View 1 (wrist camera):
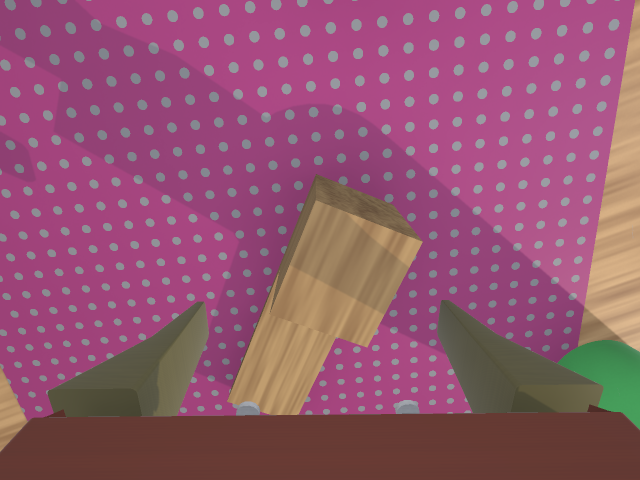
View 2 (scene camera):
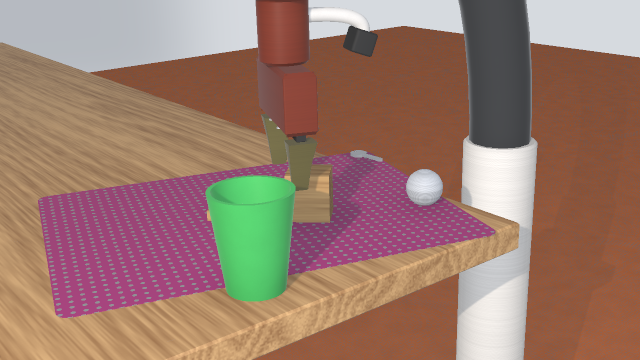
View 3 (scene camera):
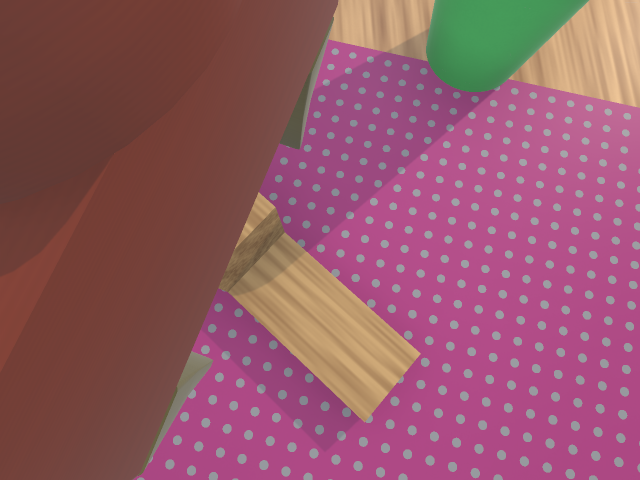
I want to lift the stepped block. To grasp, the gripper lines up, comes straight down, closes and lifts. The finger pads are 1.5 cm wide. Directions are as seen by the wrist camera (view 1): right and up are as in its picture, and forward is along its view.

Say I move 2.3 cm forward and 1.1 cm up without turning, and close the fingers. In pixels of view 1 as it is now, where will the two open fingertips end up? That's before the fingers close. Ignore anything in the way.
(223, 281) and (421, 280)

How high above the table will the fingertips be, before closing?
1.7 cm

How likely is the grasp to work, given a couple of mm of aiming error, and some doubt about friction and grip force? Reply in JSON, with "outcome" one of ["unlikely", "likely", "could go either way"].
{"outcome": "likely"}
